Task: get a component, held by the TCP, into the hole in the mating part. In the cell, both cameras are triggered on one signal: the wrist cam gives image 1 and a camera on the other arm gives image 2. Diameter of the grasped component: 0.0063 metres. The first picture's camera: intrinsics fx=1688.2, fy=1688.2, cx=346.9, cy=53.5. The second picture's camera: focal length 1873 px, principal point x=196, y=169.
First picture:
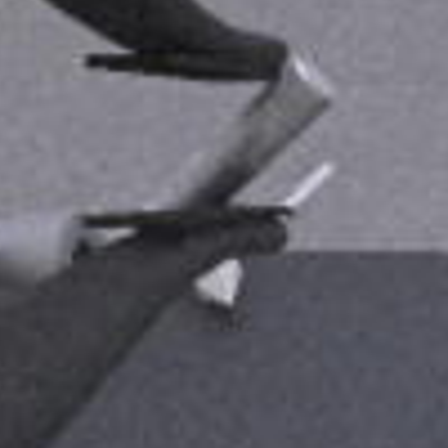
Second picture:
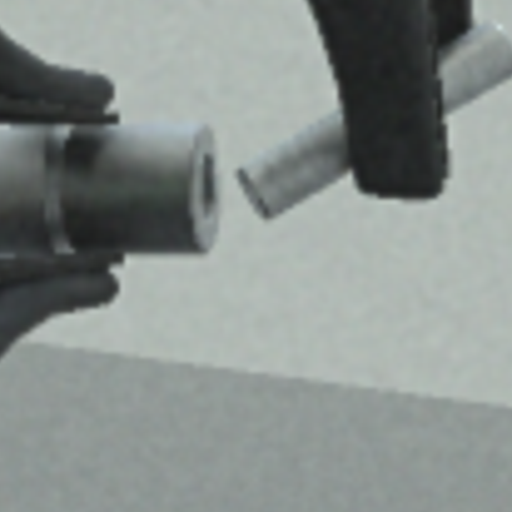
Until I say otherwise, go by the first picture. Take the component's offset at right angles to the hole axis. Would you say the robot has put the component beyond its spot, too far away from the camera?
Yes
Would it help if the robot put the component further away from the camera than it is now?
No
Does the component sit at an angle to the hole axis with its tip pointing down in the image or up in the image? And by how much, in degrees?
35 degrees down
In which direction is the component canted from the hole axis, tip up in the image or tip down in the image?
Down
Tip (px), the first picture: x=125, y=263
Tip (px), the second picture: x=250, y=196
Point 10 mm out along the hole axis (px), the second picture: x=308, y=185
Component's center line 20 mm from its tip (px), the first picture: x=250, y=142
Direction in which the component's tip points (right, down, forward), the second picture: [-0.86, 0.50, -0.13]
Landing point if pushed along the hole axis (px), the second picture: x=211, y=196
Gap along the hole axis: 4.0 mm
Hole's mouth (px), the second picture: x=208, y=187
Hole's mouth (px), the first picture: x=86, y=267
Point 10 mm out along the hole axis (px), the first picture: x=170, y=257
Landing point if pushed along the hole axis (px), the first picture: x=92, y=266
